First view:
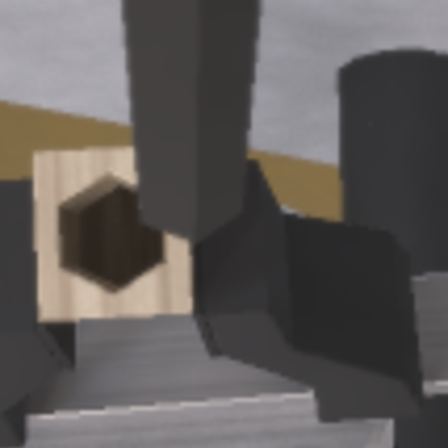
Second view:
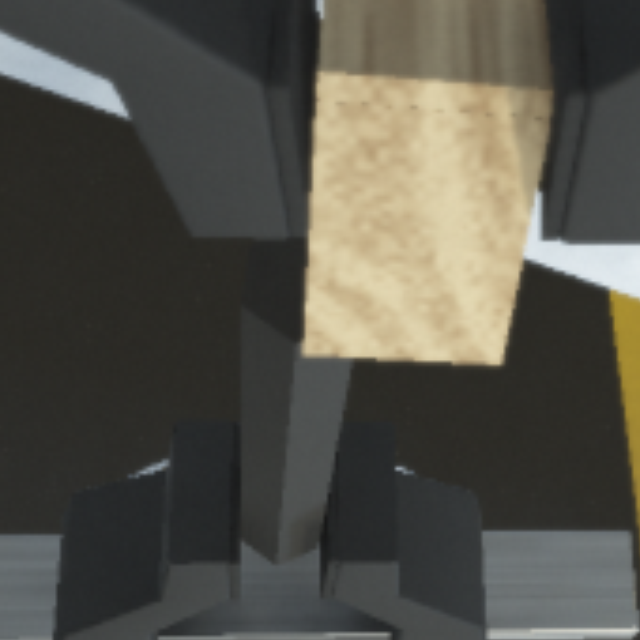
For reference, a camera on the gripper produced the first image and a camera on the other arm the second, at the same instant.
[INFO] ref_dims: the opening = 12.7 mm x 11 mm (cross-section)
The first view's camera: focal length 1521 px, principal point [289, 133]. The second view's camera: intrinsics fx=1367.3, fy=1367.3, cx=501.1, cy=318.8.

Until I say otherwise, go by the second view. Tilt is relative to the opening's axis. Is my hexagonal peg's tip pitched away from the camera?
No.

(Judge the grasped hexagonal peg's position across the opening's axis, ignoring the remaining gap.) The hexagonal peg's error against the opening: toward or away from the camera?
Away

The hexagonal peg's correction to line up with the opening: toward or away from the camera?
Toward

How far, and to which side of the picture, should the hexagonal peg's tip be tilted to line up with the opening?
2° to the left

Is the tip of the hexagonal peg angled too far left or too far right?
Too far right

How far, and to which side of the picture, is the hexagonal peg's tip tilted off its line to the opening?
2° to the right

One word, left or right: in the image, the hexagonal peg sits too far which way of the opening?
left

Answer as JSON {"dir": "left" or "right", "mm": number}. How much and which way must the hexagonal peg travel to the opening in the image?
{"dir": "right", "mm": 8}

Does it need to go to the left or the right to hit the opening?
right
